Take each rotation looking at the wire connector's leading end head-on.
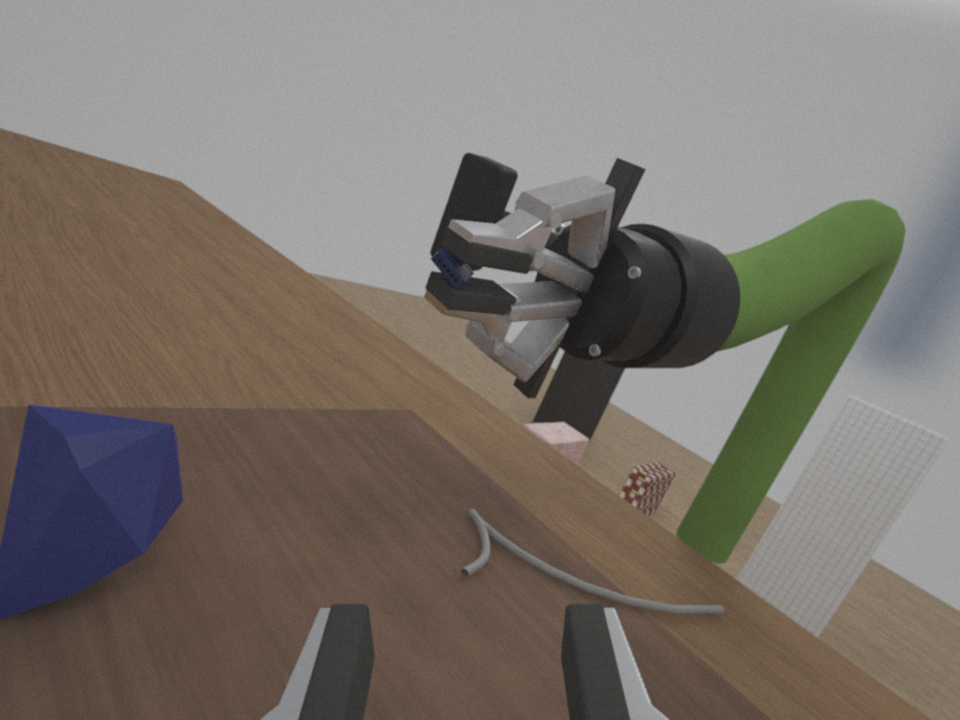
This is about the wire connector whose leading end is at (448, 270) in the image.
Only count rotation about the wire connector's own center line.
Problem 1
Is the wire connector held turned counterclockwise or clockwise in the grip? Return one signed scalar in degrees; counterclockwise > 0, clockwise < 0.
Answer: -30
